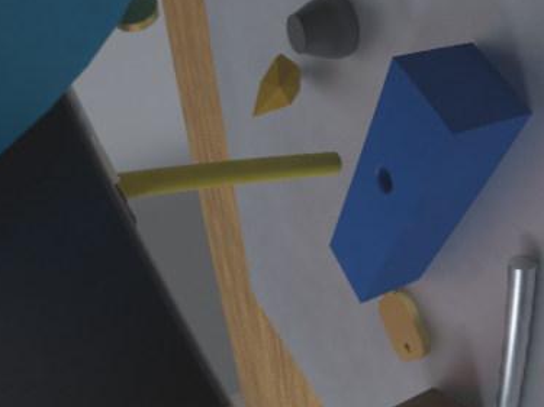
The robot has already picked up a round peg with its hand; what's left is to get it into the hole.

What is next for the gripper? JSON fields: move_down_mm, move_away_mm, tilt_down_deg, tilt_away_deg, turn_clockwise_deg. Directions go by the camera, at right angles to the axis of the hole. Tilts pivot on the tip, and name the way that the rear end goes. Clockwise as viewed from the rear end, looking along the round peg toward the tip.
{"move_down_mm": 7.1, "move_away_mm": -2.2, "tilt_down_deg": 11, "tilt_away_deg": 6, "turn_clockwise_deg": 0}
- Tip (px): (337, 162)
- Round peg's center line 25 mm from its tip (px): (238, 172)
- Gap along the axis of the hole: 9.3 mm
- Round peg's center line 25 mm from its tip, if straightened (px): (239, 193)
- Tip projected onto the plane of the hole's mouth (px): (370, 153)
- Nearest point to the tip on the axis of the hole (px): (350, 190)
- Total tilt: 12°
